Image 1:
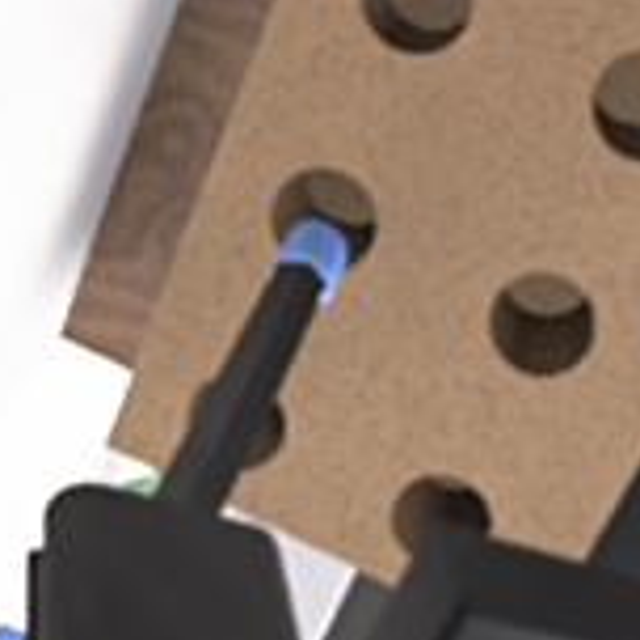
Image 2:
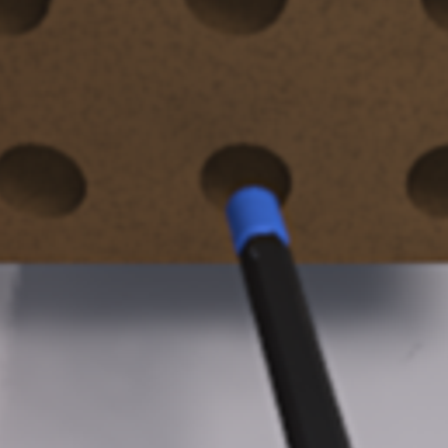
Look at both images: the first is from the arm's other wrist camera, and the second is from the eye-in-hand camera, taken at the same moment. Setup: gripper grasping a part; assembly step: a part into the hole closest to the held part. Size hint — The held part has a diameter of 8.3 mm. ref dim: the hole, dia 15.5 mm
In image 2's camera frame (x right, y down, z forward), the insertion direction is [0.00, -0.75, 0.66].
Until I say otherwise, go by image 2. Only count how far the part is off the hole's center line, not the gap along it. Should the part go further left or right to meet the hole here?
left
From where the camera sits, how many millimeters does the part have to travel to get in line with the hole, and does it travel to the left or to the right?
1 mm, to the left
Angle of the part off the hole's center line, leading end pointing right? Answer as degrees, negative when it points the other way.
-12
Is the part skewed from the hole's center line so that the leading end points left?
Yes
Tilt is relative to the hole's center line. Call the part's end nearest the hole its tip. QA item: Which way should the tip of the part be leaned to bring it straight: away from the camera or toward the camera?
The tip should be leaned 3° toward the camera.
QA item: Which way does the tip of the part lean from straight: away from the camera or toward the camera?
The tip leans 3° away from the camera.
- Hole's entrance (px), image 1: (323, 221)
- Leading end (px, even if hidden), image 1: (318, 245)
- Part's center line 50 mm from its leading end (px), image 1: (214, 451)
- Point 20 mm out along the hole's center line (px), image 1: (297, 259)
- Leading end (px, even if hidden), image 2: (250, 206)
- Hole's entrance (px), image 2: (245, 182)
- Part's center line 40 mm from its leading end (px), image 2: (300, 379)
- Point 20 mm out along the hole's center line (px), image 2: (240, 261)
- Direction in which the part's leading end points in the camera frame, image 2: [-0.21, -0.72, 0.67]
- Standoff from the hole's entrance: 8 mm
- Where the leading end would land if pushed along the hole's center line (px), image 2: (252, 177)
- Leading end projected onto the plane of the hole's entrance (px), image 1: (327, 231)
